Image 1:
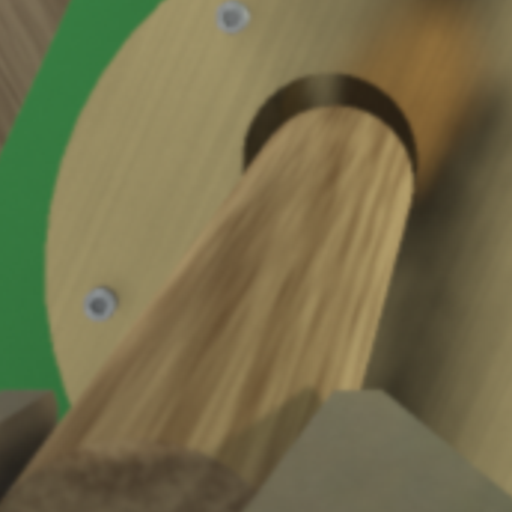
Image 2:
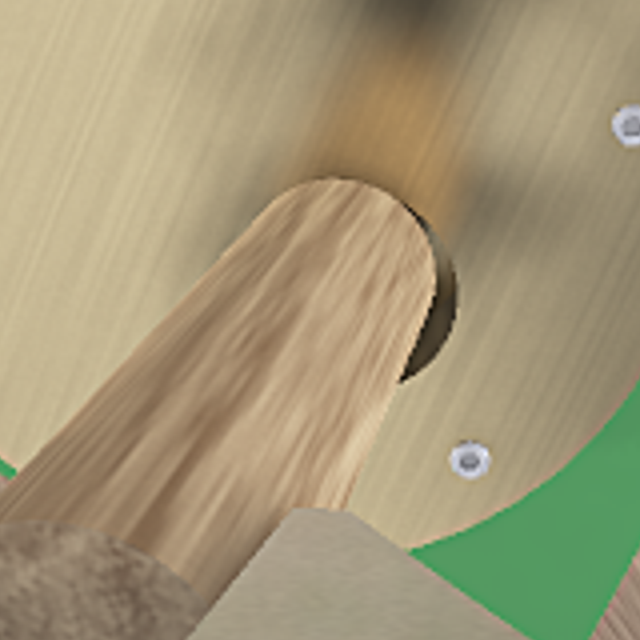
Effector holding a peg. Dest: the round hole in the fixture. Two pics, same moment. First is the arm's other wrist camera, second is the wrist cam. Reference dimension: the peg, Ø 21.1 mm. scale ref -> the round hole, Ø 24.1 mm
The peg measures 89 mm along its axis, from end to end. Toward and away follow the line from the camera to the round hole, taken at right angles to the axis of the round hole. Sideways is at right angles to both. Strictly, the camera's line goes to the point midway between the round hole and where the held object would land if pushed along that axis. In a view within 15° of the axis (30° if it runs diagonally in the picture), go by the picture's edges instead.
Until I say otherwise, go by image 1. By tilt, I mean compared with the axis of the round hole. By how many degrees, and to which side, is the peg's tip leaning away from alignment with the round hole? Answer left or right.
2 degrees, left
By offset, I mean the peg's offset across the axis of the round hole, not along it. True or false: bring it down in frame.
False
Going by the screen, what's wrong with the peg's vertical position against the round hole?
It's low
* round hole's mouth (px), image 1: (329,160)
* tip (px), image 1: (334,184)
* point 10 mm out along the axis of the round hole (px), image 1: (315,182)
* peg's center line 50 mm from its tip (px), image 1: (257,343)
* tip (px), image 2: (339,271)
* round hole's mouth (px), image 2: (349,292)
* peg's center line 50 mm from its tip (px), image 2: (229,441)
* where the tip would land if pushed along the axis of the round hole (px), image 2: (341,268)
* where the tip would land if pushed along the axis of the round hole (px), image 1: (336,181)
